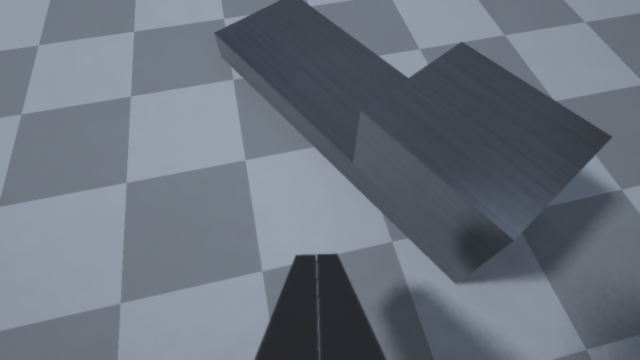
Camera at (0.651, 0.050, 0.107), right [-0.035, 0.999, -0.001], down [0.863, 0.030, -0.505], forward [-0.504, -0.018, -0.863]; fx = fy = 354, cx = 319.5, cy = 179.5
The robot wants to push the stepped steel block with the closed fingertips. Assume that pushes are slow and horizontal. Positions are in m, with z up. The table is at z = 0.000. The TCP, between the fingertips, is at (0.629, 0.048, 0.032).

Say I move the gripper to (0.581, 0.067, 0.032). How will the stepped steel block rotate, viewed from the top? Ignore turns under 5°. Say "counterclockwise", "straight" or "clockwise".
straight

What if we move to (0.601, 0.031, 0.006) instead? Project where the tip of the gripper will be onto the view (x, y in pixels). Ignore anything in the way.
(268, 202)
